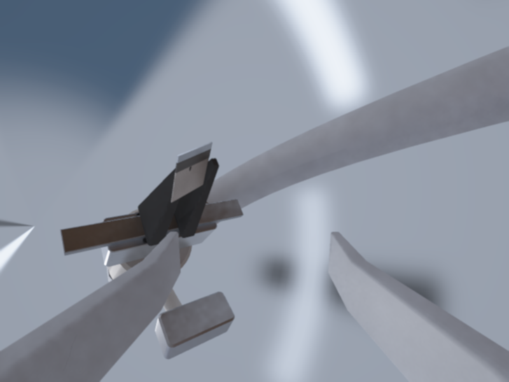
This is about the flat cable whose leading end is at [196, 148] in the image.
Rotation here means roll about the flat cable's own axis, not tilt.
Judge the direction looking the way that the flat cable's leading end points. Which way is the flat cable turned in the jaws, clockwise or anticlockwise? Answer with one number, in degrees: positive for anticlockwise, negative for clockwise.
-26
